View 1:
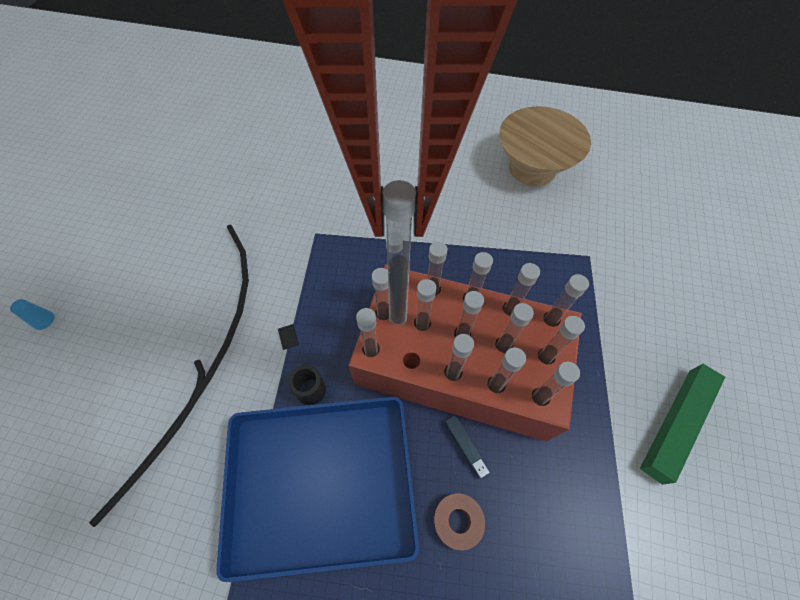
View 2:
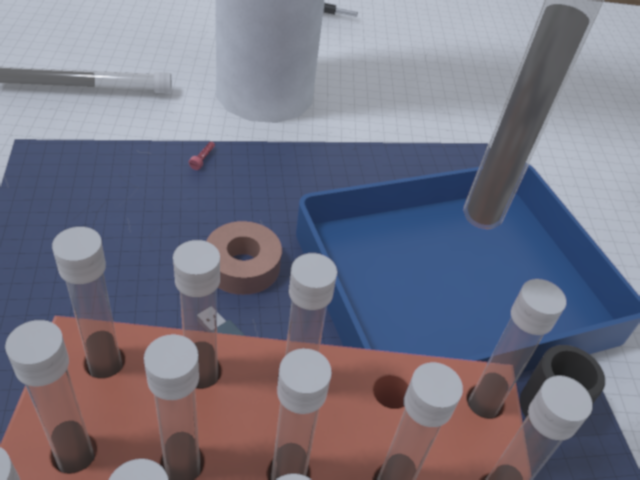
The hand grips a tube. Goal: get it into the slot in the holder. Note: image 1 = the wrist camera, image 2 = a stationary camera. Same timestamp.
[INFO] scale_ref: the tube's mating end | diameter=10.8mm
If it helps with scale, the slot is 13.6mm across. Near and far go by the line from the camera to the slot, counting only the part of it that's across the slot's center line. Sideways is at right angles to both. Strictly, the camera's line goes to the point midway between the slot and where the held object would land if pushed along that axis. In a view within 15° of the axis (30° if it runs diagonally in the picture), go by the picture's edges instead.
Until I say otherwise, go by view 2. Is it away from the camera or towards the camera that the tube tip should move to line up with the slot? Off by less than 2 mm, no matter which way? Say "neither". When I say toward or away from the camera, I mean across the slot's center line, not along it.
Towards
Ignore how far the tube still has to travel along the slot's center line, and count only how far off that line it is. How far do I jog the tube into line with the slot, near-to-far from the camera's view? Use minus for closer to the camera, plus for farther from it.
-8.4 mm
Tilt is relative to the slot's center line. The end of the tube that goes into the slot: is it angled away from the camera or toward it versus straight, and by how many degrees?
Away from the camera, 1.9°
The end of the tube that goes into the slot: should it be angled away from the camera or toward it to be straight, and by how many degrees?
Toward the camera, 1.9°
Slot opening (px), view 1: [411, 360]
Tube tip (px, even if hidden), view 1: [398, 318]
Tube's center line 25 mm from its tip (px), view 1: [398, 297]
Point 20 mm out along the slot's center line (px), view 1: [412, 351]
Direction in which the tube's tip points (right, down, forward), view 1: [0.01, 0.50, 0.87]
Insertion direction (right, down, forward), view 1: [0.02, 0.47, 0.88]
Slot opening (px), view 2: [392, 391]
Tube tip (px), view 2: [482, 215]
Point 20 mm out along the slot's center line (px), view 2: [403, 359]
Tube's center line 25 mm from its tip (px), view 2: [512, 144]
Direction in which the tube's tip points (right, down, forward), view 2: [-0.12, 0.66, 0.75]
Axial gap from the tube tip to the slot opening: 82.1 mm
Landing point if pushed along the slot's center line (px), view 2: [418, 380]
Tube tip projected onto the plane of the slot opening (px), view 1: [398, 363]
